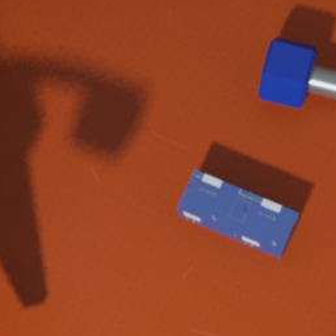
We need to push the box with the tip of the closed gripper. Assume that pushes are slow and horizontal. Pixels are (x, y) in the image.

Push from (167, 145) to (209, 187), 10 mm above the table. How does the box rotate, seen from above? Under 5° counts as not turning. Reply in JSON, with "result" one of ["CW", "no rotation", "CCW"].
{"result": "no rotation"}
